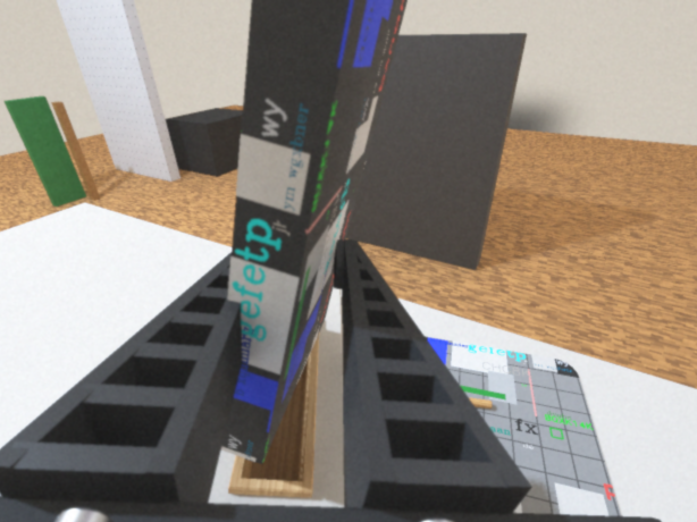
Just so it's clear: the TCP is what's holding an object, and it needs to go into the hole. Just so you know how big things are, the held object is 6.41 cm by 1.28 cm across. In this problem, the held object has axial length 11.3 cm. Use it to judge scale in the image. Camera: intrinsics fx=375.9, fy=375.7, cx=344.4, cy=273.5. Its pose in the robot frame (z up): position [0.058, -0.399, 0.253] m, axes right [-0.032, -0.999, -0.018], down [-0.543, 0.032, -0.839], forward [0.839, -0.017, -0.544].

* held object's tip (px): (282, 369)
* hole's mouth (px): (285, 379)
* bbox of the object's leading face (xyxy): [215, 309, 325, 464]
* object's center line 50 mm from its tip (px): (309, 236)
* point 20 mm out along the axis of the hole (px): (290, 334)
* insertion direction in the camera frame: [-0.16, 0.83, 0.53]
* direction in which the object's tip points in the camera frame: [-0.22, 0.82, 0.52]
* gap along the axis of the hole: 0.4 cm
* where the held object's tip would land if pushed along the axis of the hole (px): (281, 378)
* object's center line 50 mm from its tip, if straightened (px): (295, 235)
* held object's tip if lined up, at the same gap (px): (286, 370)
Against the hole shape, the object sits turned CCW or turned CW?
CW
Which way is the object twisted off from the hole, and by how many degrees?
Clockwise, 14°
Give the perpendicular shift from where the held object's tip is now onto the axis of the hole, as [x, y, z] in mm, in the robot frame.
[-0.1, -1.4, -0.2]
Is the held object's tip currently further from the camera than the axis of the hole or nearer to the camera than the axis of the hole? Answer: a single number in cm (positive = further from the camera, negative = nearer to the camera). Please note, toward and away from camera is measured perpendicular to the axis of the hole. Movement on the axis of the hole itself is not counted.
0.0
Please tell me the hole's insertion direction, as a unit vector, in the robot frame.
[0.00, 0.17, -0.98]
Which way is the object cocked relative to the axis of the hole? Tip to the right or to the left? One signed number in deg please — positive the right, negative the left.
-4
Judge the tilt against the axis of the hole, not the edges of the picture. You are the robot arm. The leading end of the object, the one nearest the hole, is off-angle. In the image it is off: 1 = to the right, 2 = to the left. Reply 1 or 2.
2
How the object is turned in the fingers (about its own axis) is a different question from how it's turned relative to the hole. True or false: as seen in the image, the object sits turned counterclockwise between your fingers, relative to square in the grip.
False
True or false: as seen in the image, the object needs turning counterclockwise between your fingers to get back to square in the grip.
True
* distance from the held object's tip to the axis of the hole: 0.1 cm
